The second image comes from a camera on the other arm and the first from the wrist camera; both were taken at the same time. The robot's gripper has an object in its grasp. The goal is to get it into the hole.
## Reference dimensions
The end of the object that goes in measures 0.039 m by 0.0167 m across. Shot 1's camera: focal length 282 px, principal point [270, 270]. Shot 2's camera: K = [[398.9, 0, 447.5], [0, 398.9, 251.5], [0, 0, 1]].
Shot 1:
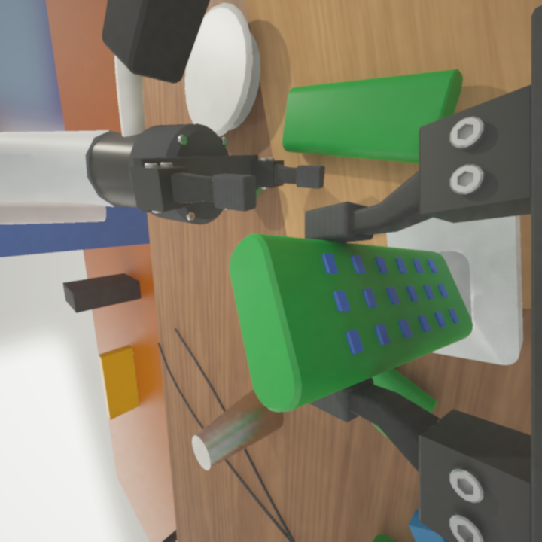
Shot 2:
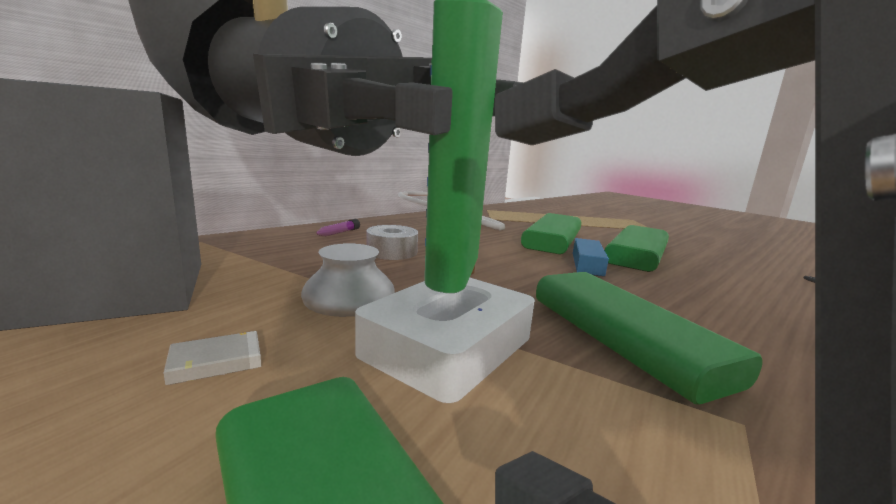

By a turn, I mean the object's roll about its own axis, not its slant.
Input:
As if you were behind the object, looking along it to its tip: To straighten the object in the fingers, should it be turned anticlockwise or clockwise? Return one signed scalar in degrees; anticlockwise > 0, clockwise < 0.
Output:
-22
